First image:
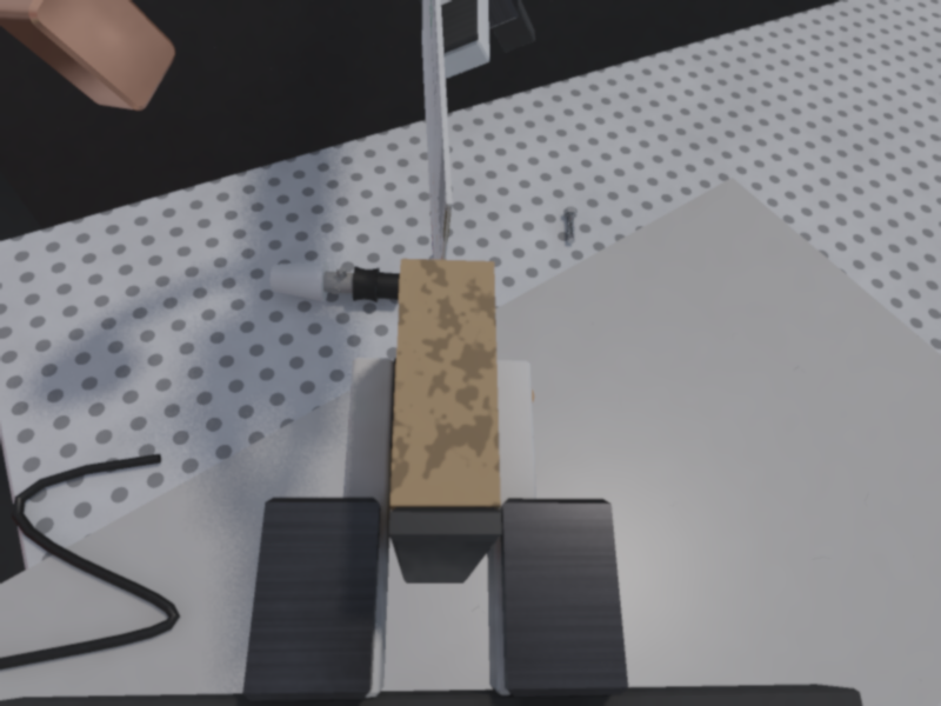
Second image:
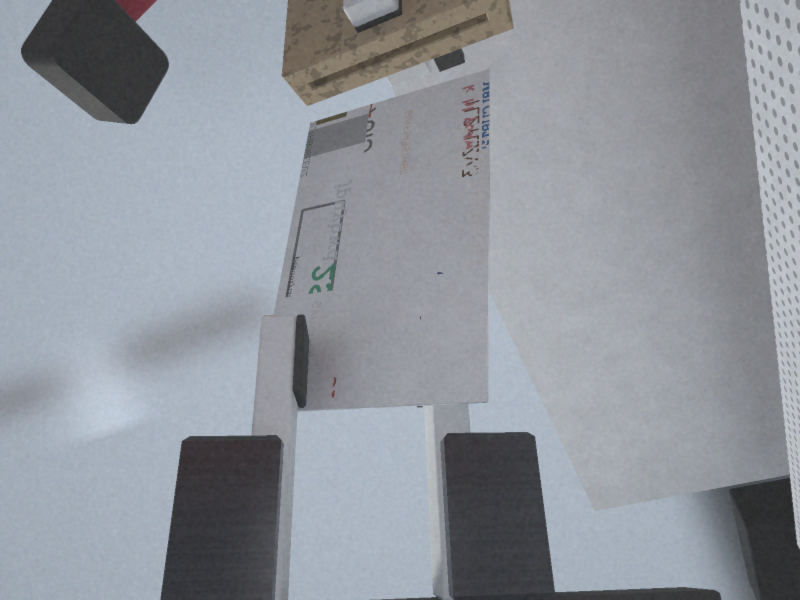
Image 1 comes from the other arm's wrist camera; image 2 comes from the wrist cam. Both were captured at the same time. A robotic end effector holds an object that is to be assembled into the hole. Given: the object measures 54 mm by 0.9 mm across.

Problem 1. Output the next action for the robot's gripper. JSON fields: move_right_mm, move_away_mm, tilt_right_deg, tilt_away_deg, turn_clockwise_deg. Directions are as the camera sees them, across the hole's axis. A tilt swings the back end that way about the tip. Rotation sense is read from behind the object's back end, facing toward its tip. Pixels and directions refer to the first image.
{"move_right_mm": 0.0, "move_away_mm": 0.1, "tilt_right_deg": 3, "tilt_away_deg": 5, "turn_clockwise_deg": 1}
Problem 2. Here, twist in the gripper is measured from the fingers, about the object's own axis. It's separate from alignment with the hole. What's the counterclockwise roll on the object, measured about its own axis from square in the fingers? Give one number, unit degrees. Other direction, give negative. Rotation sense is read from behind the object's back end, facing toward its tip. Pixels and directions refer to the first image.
30
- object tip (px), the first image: [442, 276]
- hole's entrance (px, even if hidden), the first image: [441, 351]
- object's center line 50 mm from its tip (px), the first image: [431, 74]
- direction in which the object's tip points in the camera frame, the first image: [0.06, 0.95, -0.32]
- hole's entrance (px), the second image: [393, 54]
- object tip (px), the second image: [394, 98]
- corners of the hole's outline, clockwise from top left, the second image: [308, 83], [485, 14], [488, 21], [312, 89]
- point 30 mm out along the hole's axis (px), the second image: [395, 136]
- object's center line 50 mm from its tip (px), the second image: [377, 256]
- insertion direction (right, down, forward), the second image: [-0.03, -0.91, 0.42]
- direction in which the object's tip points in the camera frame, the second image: [0.07, -0.90, 0.43]
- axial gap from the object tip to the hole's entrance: 16.5 mm
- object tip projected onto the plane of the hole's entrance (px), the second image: [392, 54]
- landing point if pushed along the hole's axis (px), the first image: [441, 351]
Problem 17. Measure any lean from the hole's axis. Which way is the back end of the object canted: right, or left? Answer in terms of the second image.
It's canted left.
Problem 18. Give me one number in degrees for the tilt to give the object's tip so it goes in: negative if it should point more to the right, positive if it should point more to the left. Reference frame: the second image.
+6°
